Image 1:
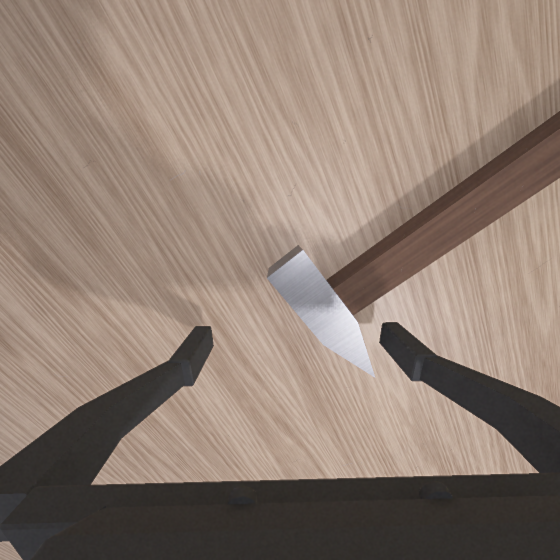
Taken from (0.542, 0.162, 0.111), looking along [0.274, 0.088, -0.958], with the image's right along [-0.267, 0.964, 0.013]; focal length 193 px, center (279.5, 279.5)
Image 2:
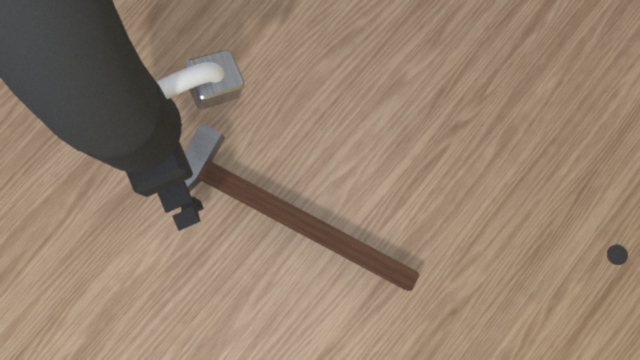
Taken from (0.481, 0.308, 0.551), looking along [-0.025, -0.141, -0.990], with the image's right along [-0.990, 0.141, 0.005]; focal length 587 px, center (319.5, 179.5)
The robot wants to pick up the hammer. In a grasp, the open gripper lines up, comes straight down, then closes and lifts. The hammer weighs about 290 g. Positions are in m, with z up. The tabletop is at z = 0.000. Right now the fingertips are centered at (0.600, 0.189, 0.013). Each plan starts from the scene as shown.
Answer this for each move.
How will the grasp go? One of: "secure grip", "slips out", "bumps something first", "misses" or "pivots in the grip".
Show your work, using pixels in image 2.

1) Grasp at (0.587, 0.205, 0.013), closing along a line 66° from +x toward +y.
Open fingertips: (172, 221) and (204, 121)
Their height above the table: 0.013 m
Way in: clear.
The fingers overlap it by 0.009 m from their tips.
Width at the pads: 0.084 m
Once gripped, the pads press on it about 15° from head-on.
Weight: about 290 g
Center of mass: (211, 171), 0.021 m horizontally from the middle of where it's gripped
The pads can hold that.
Answer: secure grip

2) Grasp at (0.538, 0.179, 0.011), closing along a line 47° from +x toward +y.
Open fingertips: (206, 178) and (267, 95)
Their height above the table: 0.011 m
Way in: a finger hits the hammer at (195, 178).
Answer: bumps something first
